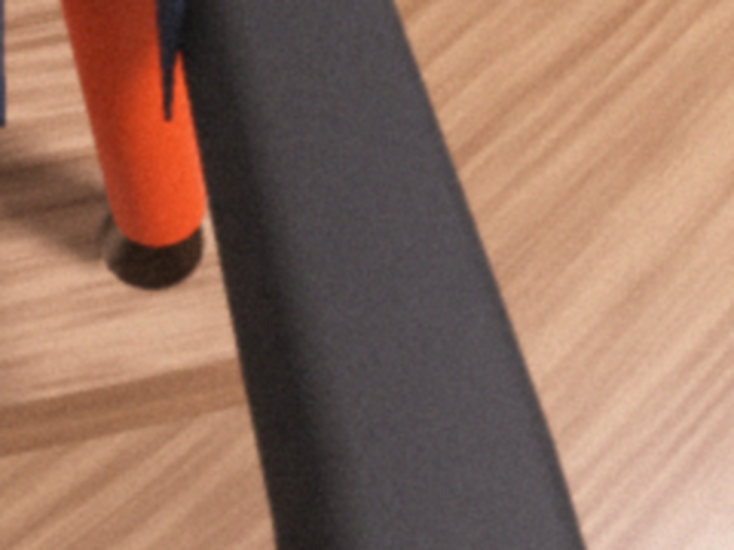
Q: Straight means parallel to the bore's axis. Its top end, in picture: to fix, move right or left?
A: right
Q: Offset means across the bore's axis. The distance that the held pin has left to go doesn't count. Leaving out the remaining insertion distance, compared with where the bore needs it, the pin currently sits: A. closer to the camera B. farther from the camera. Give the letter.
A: B
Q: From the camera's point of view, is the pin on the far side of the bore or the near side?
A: The far side
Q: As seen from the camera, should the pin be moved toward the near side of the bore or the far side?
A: near
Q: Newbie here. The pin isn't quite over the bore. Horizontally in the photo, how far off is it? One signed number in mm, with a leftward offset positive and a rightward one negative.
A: -1 mm
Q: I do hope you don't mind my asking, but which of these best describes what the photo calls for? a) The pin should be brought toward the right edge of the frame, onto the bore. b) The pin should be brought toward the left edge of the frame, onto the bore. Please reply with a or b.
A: b
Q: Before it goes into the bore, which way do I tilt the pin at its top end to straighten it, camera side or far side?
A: Camera side
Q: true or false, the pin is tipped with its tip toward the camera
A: true
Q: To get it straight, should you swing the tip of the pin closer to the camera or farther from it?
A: farther
